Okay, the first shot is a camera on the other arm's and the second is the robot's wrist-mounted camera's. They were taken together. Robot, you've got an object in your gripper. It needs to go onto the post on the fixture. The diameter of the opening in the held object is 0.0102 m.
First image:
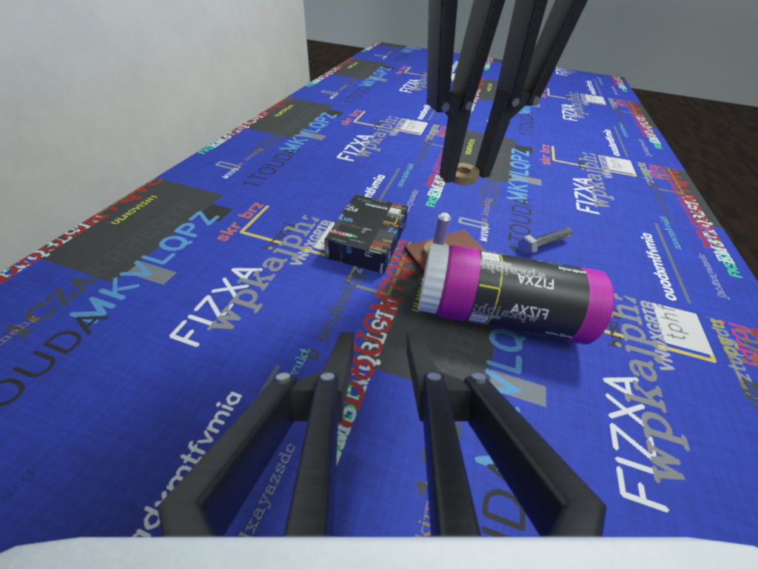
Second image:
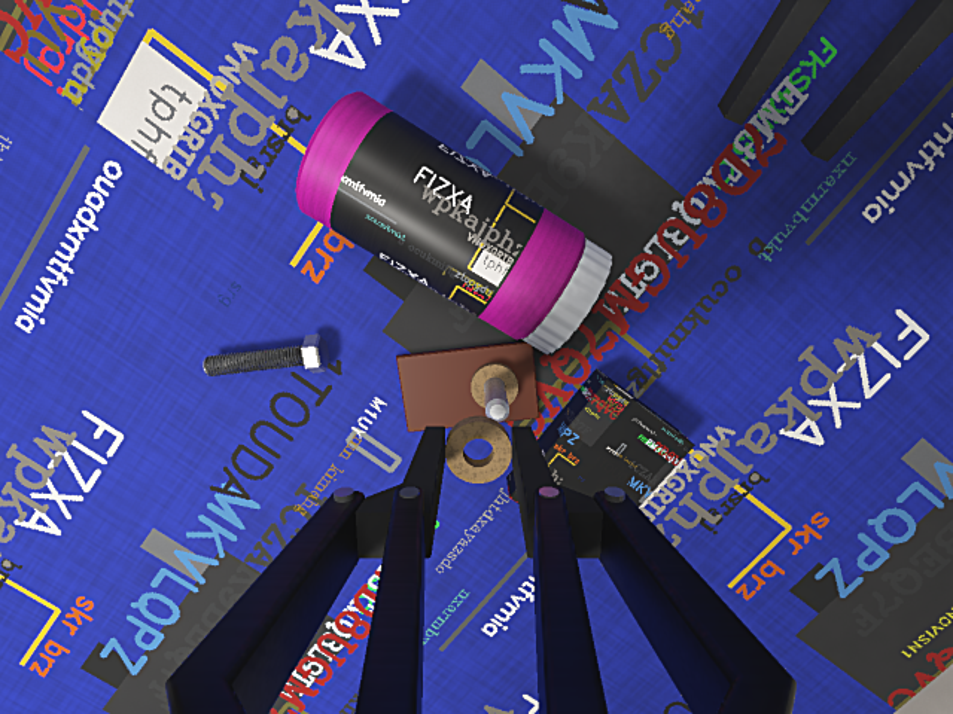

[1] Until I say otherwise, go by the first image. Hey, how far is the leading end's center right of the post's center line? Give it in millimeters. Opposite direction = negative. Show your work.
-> Leading end at [462, 177], post at [445, 215]
Gap along the axis ≈ 29.6 mm
Pushed straight on, it lands at [453, 212]
Its miss has a component of 7.0 px right
Scale that way ≈ 1.3 px/mm
Offset = 7.0 / 1.3 = 5.4 mm
Answer: +5.4
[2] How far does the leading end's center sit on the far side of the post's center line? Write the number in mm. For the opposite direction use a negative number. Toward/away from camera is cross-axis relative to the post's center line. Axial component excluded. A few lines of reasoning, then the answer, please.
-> The first image: leading end at [462, 177], post at [445, 215]
The second image: leading end at [478, 445], post at [497, 411]
Let g be the gap along the axis, d the offset away from the first image's camera, and s the offset to the right in the first image
s ≈ 5.4 mm
In the first image it looks 28.0 mm out along the axis: 0.83 g + 0.55 d - 0.01 s = 28.0
In the second image it looks -8.0 mm across the axis (right is positive): -0.68 d - 0.73 s = -8.0
Solving: g = 29.8 mm, d = 6.0 mm
Answer: +6.0
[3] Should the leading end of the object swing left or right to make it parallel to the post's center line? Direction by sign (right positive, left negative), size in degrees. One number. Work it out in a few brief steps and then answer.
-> Leading end at [462, 177]
10 mm back along its center line: [465, 164]
If it were straight, that would be at [465, 164]
The difference has a component of 0.5 px left
At about 1.46 px/mm, that's 0.5 / 1.46 = 0.3 mm
Its tail end leans asin(0.3 / 10) = 2° that way, so its leading end points right
Answer: -2
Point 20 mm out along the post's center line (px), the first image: [450, 192]
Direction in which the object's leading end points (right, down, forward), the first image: [-0.03, 0.69, 0.72]
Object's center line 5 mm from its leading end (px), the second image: [478, 452]
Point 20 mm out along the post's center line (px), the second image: [499, 430]
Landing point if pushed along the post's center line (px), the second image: [477, 416]
